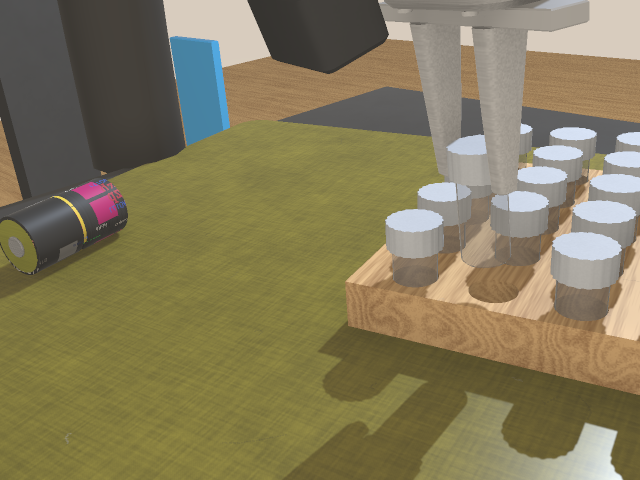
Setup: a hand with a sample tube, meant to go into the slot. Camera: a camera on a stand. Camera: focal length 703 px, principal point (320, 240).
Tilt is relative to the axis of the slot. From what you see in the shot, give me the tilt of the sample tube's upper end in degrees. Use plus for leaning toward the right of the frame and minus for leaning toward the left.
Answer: -4°
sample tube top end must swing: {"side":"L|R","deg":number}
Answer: {"side":"R","deg":4}
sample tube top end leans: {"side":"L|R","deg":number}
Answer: {"side":"L","deg":4}
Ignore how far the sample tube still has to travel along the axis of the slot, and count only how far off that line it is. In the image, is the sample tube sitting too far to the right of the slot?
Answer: No
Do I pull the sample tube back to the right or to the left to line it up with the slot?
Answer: right
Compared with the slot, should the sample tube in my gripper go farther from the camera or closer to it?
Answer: It should go farther from the camera.
